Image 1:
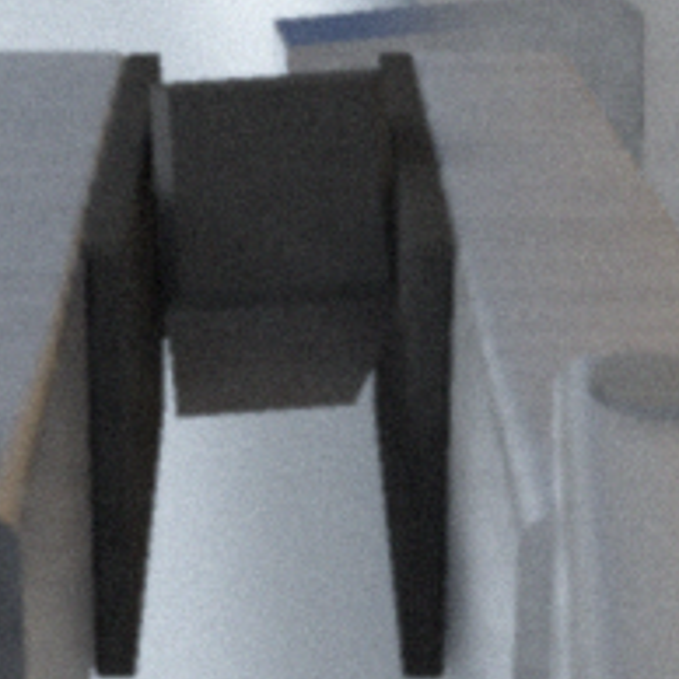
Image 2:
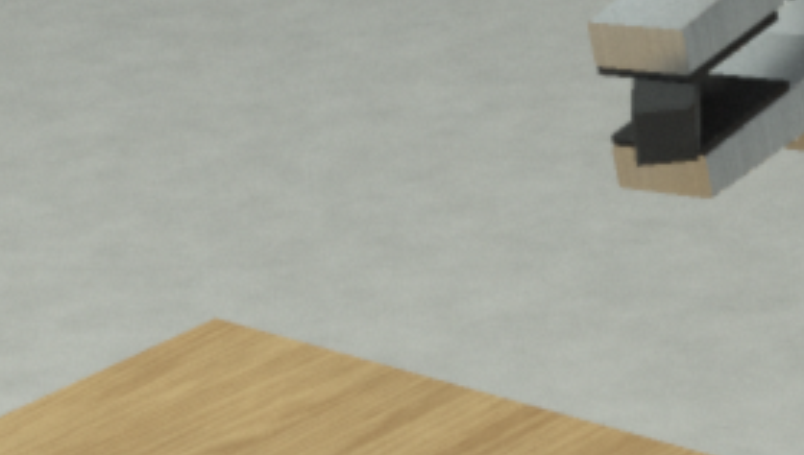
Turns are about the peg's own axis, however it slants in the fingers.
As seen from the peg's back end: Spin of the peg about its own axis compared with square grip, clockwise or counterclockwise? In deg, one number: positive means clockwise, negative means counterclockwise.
-4
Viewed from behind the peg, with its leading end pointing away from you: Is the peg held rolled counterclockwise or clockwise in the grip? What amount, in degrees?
Counterclockwise, 4 degrees
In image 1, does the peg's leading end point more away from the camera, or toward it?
Away
